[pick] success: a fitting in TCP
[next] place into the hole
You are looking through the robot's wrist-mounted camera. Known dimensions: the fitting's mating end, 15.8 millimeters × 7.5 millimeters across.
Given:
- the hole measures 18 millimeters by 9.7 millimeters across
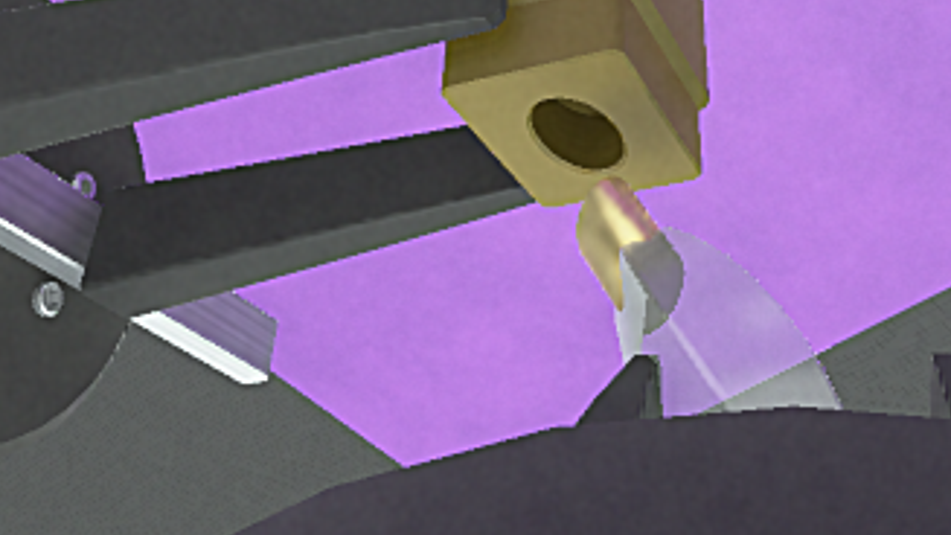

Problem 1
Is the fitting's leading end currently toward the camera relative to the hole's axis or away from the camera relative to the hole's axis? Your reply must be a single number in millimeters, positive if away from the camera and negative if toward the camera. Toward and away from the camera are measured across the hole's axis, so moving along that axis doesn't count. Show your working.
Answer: Tip at (602,217), hole at (578,138)
Gap along the axis ≈ 11.5 mm
Pushed straight in, it lands at (602,132)
Its miss has a component of 6.0 px toward the camera
Scale that way ≈ 4.3 px/mm
Offset = 6.0 / 4.3 = 1.4 mm
Final answer: -1.4

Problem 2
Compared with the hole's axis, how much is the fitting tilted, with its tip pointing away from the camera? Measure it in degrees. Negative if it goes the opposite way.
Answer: 8

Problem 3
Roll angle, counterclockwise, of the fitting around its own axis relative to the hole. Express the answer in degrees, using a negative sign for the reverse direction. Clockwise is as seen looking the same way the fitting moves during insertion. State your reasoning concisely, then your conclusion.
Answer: Across its tip, its midline runs from (576,229) to (629,205)
Matched to the hole, that would run from (578,236) to (627,199)
So it's rolled about 26° clockwise
Final answer: -26

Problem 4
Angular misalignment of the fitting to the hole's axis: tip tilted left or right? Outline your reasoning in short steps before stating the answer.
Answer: Tip at (602,217)
20 mm back along its center line: (694,353)
If it were straight, that would be at (603,387)
The difference has a component of 91.2 px right
At about 9.4 px/mm, that's 91.2 / 9.4 = 9.7 mm
Its rear end leans asin(9.7 / 20) = 29° that way, so its tip points left
Final answer: Left

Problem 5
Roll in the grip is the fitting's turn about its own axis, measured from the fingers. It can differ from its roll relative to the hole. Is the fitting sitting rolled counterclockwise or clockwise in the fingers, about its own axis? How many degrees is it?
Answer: Clockwise, 11°

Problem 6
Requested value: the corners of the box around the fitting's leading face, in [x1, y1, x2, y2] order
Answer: [575, 175, 629, 256]

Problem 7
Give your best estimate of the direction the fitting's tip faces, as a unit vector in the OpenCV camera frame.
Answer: [-0.51, -0.61, 0.61]

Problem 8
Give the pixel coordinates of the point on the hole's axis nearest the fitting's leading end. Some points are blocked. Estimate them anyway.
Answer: (577,223)
